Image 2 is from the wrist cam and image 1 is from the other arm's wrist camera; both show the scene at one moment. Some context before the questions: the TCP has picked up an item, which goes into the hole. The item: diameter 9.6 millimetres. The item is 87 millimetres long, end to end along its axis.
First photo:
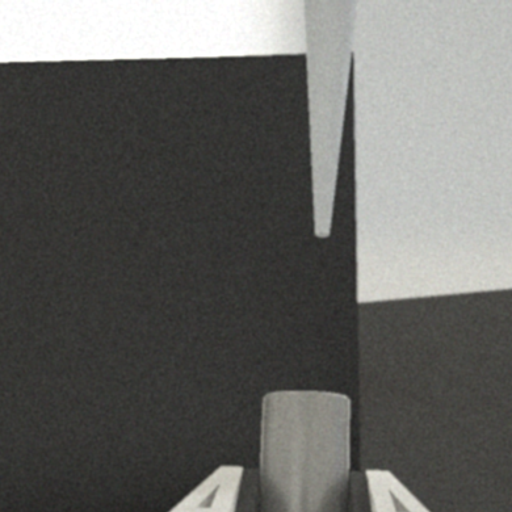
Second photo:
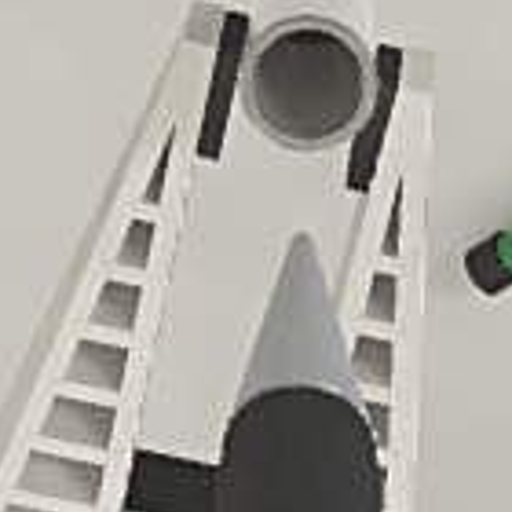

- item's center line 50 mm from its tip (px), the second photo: (298, 475)
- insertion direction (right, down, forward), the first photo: [-0.03, 0.97, -0.25]
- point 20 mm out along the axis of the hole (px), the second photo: (305, 133)
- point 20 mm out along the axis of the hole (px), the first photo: (309, 266)
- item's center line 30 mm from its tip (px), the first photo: (329, 47)
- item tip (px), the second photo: (301, 243)
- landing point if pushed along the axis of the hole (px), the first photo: (318, 388)
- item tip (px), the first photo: (322, 234)

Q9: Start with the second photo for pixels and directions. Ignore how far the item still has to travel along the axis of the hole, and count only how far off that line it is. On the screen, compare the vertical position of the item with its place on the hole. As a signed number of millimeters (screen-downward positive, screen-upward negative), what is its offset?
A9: +8.8 mm

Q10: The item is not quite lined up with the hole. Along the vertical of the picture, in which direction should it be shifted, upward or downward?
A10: Upward
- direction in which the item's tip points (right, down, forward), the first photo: [-0.04, 0.97, -0.23]
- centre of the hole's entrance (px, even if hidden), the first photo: (306, 397)
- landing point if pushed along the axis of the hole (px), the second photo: (304, 178)
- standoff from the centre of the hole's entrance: 22.1 mm
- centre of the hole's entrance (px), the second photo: (307, 84)
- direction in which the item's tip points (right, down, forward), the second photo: [0.02, -0.22, 0.97]

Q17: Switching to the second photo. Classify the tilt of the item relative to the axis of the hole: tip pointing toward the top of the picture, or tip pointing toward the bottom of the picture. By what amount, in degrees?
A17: up, 1 deg

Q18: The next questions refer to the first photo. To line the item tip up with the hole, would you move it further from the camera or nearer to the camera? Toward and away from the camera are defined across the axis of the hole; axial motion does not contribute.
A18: further

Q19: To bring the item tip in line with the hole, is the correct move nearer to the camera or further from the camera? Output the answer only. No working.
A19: further

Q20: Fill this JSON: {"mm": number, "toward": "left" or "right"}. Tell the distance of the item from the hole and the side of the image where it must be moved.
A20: {"mm": 1.7, "toward": "left"}

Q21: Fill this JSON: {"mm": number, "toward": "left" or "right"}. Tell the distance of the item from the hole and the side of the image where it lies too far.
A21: {"mm": 1.7, "toward": "right"}
